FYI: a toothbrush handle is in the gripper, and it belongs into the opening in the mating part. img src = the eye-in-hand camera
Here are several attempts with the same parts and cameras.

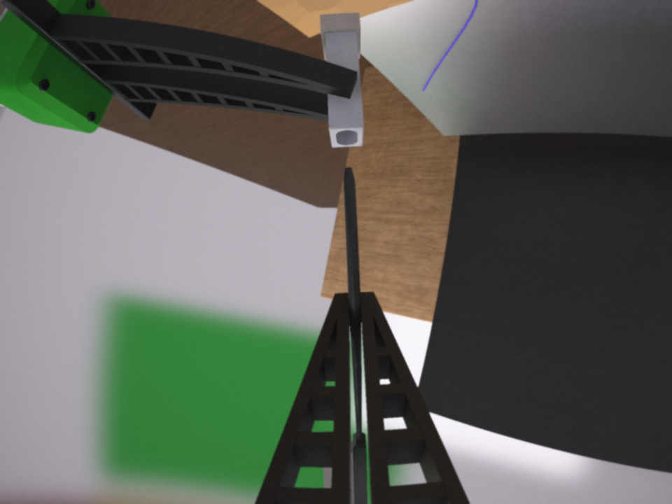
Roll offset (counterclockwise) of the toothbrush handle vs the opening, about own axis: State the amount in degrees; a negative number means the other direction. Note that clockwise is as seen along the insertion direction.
0
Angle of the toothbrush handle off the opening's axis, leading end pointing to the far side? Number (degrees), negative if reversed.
0
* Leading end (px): (348, 169)
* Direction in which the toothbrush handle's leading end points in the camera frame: [-0.04, -1.00, 0.09]

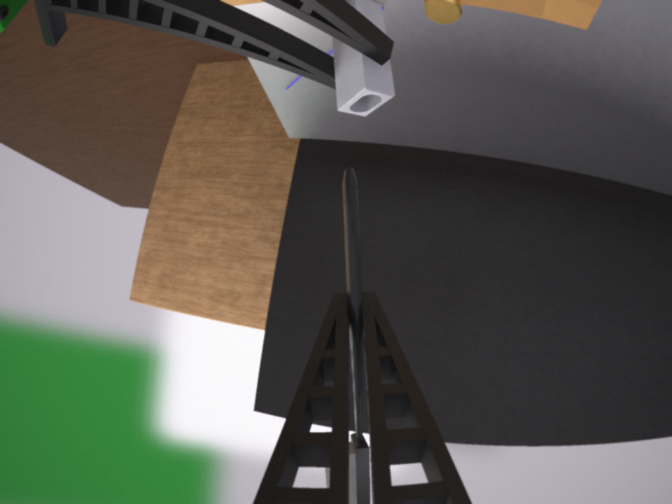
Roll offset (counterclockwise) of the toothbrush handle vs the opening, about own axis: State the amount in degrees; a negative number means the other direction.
22
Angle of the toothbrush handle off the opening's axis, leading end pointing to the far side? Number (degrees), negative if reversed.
1
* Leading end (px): (348, 169)
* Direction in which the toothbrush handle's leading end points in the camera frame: [-0.04, -1.00, 0.09]

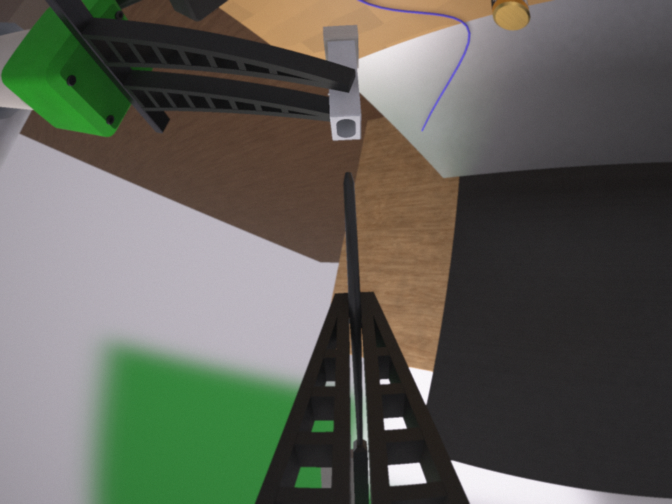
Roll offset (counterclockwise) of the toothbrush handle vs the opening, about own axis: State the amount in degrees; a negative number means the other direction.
0
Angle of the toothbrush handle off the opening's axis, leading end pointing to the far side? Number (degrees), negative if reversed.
0
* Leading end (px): (348, 175)
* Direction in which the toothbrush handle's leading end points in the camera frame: [-0.04, -0.97, 0.25]

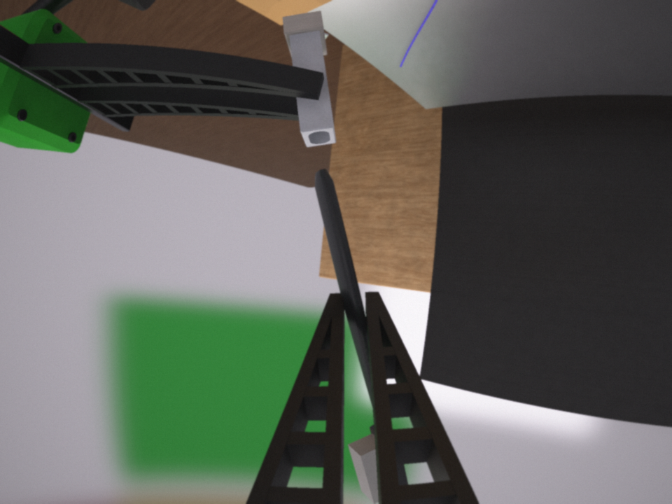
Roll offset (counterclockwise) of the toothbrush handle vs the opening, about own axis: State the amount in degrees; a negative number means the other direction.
-26
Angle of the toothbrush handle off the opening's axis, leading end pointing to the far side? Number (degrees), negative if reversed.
-4
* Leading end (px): (320, 171)
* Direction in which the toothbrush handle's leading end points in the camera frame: [-0.23, -0.97, -0.04]
